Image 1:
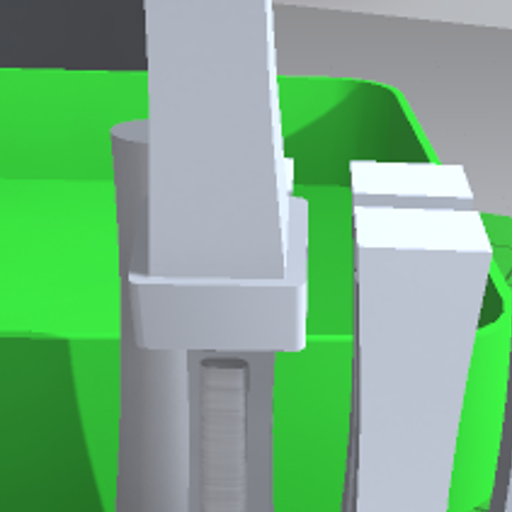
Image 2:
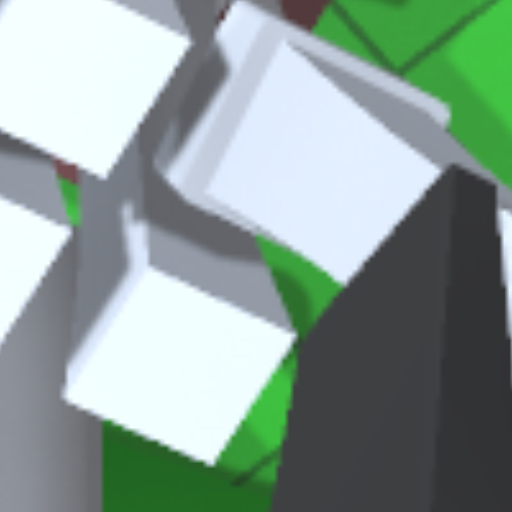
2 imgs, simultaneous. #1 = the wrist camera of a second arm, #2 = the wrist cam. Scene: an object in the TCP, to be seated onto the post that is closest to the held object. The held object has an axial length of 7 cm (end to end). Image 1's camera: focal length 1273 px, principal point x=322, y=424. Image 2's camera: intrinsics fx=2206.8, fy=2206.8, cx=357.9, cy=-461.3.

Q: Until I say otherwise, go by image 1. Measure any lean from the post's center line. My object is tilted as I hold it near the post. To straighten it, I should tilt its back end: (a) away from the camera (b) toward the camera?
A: a

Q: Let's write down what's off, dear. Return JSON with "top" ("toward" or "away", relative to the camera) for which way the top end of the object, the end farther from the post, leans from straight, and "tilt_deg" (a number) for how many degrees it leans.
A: {"top": "toward", "tilt_deg": 18}

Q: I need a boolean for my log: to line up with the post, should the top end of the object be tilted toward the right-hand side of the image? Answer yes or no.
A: yes

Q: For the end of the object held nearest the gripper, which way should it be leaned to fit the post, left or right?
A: right
